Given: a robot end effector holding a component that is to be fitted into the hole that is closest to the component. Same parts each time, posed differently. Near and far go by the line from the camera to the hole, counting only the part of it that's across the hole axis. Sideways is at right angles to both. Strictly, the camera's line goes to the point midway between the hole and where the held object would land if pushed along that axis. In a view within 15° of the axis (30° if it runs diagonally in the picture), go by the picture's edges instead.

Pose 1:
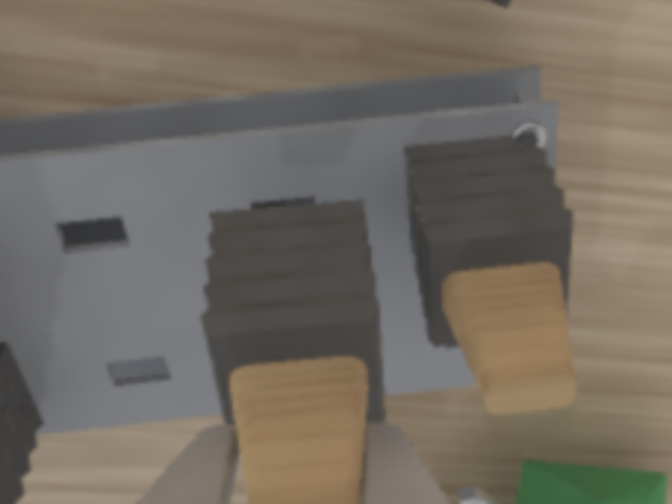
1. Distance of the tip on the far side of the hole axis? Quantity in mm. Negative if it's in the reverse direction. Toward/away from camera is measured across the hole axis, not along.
-3

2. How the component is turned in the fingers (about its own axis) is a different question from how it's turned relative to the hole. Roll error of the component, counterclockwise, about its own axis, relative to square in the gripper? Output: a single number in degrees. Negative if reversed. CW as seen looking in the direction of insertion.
0.0

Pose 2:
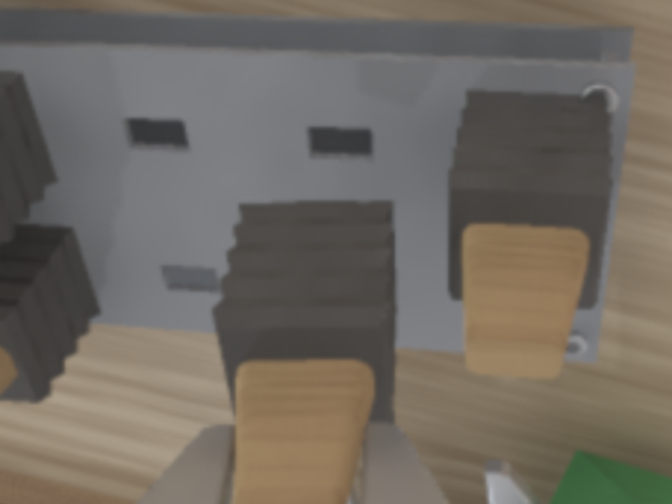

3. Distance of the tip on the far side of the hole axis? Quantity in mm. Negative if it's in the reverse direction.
+7

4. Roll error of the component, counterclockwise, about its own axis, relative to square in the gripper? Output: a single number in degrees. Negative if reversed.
0.0

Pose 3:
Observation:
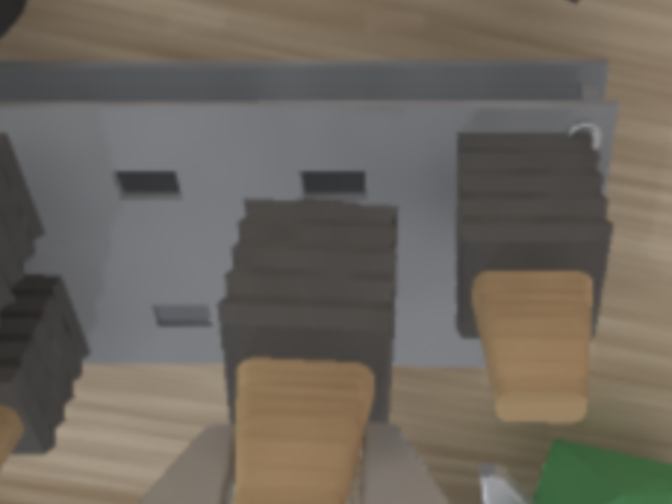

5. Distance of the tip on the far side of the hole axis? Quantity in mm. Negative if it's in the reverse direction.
-2

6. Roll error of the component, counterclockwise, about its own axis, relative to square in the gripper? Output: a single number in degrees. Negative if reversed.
-4.5

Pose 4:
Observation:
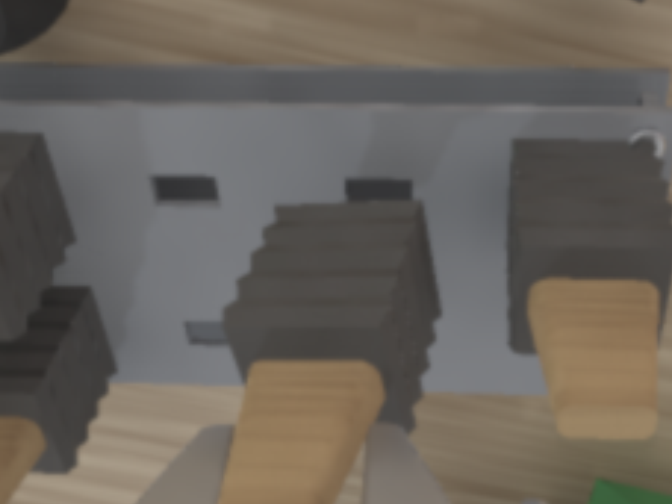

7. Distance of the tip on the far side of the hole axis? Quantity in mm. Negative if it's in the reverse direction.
+2

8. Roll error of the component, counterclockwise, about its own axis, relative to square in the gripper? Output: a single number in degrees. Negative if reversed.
+7.8

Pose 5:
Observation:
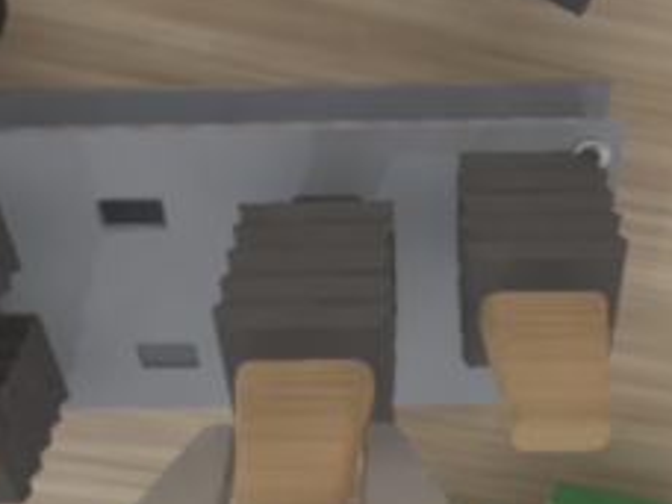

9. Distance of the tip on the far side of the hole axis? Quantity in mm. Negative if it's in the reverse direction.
0

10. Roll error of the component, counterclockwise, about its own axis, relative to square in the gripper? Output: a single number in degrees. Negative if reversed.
0.0

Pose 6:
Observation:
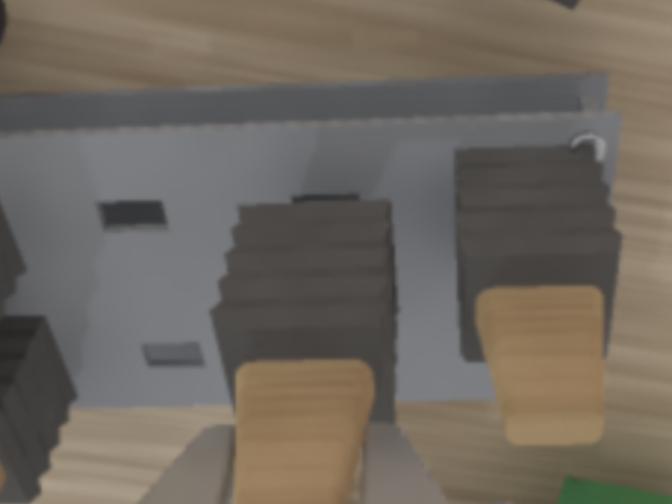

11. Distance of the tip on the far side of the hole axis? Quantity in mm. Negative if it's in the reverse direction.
0

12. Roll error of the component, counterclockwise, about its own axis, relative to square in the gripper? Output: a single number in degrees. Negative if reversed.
+1.4

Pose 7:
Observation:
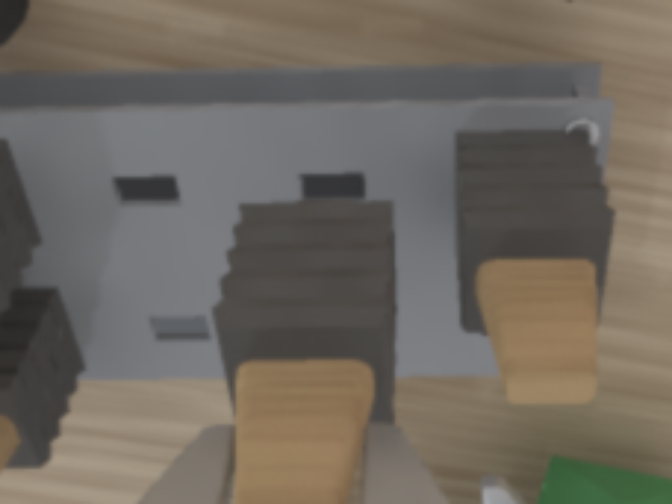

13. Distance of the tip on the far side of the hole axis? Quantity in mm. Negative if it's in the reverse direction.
-2

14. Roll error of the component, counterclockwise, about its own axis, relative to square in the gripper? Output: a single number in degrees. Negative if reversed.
0.0

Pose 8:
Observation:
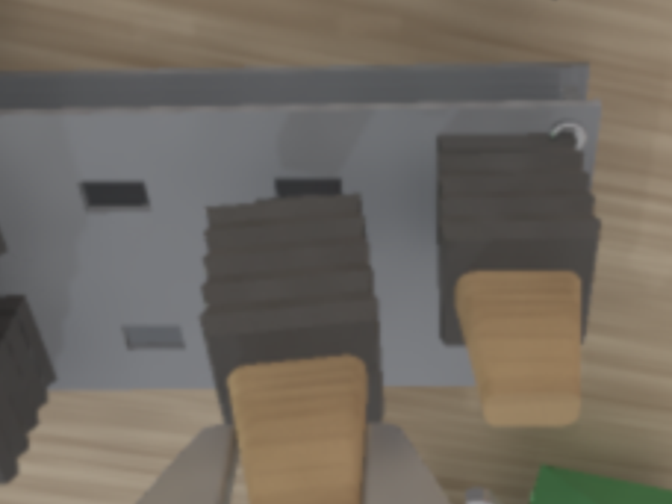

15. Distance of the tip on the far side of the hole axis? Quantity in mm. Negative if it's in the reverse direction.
+1

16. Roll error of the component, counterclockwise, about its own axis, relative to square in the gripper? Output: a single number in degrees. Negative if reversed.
-0.1
